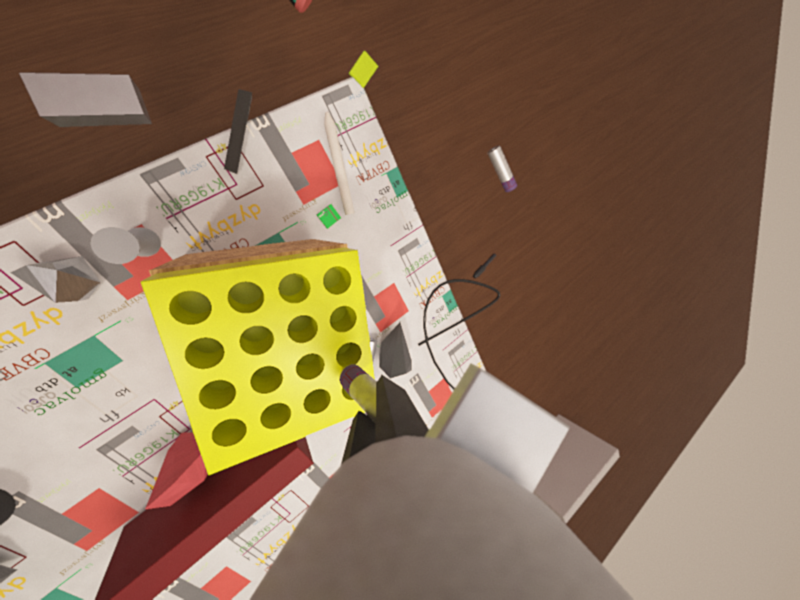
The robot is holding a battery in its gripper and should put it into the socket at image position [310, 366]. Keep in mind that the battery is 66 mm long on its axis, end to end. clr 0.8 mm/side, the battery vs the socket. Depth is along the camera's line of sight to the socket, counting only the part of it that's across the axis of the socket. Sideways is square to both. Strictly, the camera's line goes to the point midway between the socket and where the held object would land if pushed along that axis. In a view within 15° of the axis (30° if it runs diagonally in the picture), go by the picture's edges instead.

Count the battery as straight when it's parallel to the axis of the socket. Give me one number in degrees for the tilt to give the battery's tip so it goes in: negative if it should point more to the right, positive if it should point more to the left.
-5.5°

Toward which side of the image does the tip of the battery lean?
Left

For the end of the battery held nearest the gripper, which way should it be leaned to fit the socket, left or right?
left

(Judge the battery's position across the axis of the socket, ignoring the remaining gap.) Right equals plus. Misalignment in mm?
20 mm

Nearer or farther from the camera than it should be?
farther

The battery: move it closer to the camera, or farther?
Closer

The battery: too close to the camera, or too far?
Too far

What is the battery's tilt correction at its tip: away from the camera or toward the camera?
The tip needs 2.9° away from the camera.
